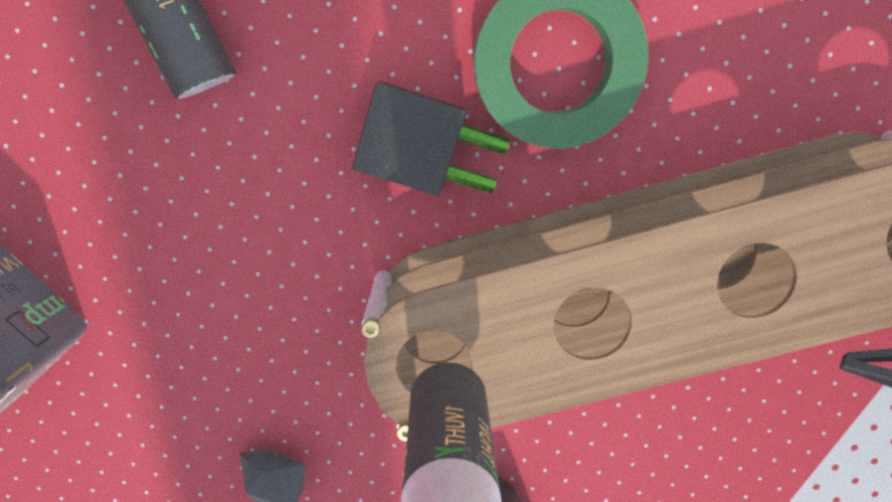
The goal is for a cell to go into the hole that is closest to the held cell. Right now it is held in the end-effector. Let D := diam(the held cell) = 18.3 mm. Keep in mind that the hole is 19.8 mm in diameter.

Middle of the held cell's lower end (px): x=448, y=396
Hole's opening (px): x=434, y=366
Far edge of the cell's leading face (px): x=448, y=429
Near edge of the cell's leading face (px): x=448, y=361
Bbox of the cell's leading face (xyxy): [410, 361, 485, 429]
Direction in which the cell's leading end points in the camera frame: [0.00, -0.26, 0.97]
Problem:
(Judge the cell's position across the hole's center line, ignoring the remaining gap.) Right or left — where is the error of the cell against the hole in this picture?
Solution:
Right
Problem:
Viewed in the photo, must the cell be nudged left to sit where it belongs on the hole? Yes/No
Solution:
Yes
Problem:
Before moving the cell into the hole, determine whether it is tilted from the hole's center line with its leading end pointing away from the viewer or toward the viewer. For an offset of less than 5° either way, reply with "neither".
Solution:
neither
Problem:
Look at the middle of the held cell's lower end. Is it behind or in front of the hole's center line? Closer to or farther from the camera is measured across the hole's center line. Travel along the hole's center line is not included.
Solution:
Behind
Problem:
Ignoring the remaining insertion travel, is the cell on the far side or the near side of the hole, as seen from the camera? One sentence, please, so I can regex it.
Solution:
It is on the far side.
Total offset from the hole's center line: 4.0 mm
